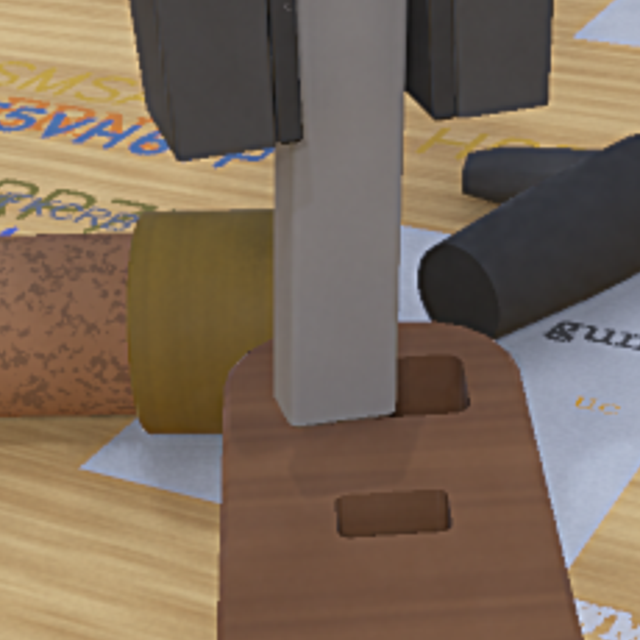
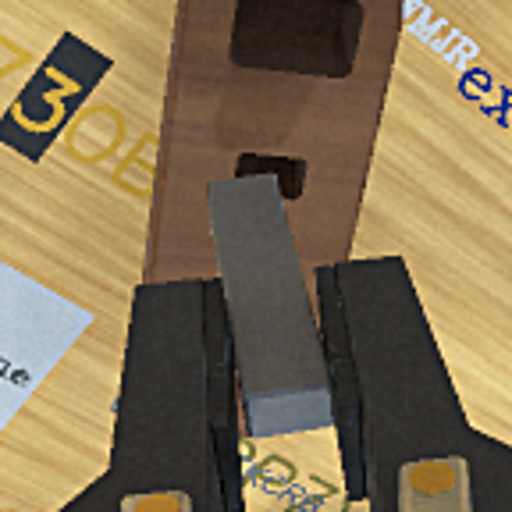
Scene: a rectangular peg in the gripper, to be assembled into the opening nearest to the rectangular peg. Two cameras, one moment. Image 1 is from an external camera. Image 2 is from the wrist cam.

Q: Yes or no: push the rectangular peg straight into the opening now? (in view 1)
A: No. Tilt the rectangular peg's rear end 4 degrees left, pivoting on its tip. Twist it 14 degrees clockwise, as seen from its rear end. Shift the rectangular peg 5.3 mm right and 2.3 mm toward the camera. Then push it straight in.
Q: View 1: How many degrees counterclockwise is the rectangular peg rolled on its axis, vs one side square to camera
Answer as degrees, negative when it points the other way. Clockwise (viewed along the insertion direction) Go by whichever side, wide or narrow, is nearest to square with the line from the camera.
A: +17
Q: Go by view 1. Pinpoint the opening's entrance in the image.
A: [393, 513]
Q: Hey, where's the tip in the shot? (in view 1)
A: [334, 407]
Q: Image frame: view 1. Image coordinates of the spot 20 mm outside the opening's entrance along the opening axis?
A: [385, 337]
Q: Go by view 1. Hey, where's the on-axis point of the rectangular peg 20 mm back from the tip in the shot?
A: [337, 222]
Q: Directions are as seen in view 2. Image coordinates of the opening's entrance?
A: [269, 176]
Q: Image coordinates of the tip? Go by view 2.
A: [242, 195]
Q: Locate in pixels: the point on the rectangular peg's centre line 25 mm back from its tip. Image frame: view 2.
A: [262, 287]
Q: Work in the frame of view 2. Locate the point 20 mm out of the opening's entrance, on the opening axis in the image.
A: [277, 243]
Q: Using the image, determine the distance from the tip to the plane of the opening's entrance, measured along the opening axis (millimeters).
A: 11.2 mm
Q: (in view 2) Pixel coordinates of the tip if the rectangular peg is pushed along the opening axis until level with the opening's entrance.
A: [239, 160]
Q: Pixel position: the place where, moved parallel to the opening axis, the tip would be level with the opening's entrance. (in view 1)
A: [340, 503]
